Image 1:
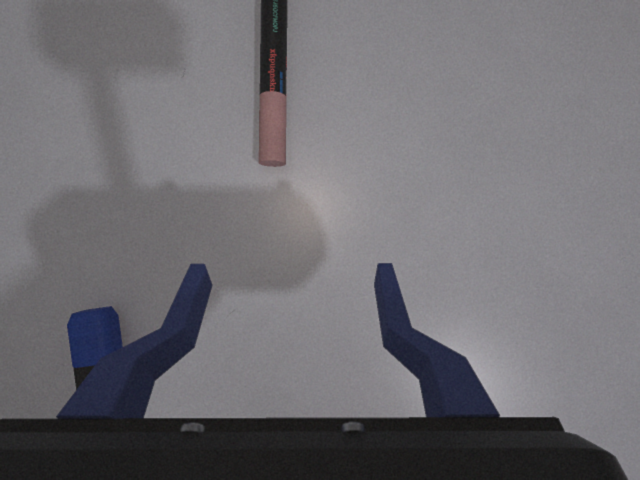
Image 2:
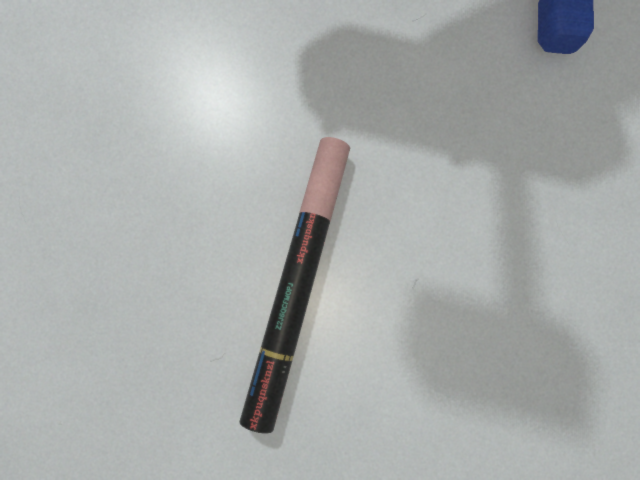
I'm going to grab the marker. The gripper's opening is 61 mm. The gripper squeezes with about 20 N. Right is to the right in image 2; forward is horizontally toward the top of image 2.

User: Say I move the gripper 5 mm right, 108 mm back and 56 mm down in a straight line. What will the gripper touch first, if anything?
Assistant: Nothing
